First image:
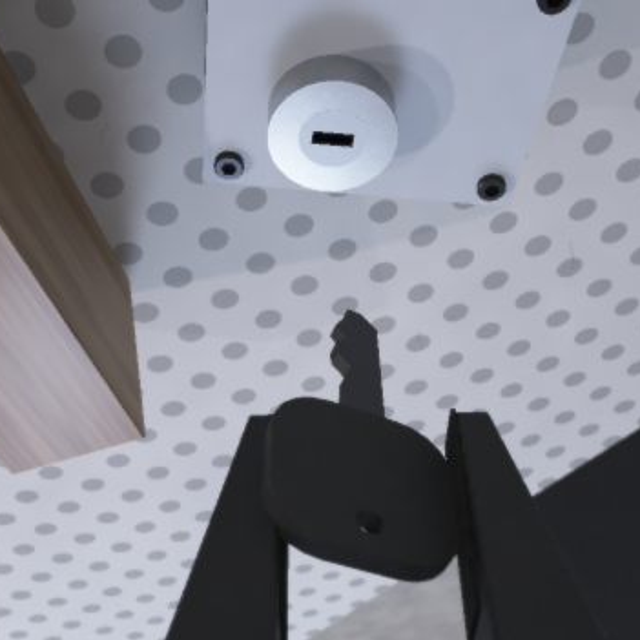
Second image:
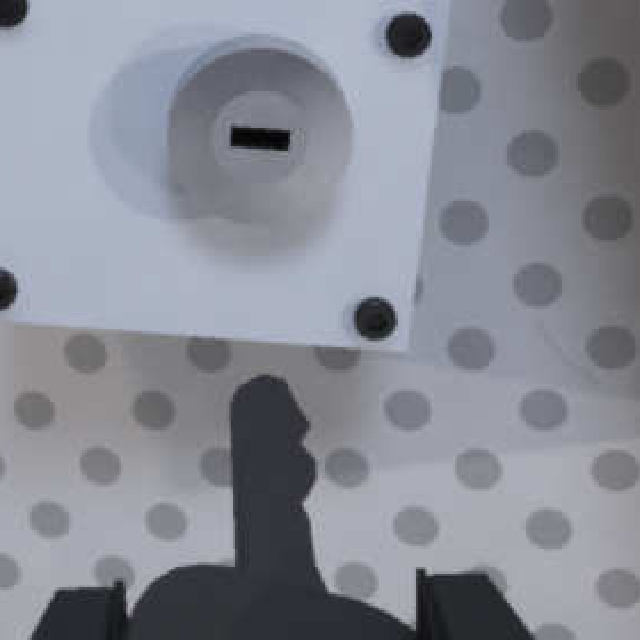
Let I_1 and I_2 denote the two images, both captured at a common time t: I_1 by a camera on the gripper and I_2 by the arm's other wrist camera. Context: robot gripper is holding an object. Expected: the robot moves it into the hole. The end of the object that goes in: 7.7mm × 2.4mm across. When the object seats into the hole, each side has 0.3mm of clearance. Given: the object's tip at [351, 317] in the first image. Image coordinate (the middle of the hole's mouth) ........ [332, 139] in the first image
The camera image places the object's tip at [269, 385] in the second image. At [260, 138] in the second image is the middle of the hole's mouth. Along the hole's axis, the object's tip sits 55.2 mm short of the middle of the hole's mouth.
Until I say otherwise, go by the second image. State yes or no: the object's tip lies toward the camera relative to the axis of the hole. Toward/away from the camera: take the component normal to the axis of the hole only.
no

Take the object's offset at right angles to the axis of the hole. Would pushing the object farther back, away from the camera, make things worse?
Yes

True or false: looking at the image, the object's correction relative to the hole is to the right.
True

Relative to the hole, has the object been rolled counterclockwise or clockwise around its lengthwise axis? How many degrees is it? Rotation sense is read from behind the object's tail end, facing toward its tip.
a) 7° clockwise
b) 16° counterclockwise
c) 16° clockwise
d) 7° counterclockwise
c

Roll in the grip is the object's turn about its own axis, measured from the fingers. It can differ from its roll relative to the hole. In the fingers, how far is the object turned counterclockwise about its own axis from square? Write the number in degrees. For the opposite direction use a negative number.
-23

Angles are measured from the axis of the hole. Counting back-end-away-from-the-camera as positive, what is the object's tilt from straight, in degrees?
12 degrees

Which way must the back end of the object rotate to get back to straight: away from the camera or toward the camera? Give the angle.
Toward the camera, 12°

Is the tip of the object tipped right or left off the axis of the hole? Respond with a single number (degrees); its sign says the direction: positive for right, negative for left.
0
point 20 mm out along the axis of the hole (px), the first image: [336, 206]
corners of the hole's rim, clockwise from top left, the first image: [312, 130], [354, 134], [352, 147], [311, 143]
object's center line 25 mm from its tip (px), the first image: [357, 419]
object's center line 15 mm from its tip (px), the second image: [279, 502]
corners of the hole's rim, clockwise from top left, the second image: [230, 125], [291, 130], [289, 151], [229, 146]
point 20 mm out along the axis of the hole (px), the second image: [265, 187]
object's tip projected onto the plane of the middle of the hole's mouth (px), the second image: [254, 190]
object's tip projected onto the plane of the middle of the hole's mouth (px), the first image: [338, 105]

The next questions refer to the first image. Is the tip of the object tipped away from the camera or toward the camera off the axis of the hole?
away

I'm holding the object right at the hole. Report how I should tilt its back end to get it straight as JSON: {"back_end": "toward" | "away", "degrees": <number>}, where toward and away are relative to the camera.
{"back_end": "away", "degrees": 12}

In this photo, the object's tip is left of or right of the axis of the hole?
right

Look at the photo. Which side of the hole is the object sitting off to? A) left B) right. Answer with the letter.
B
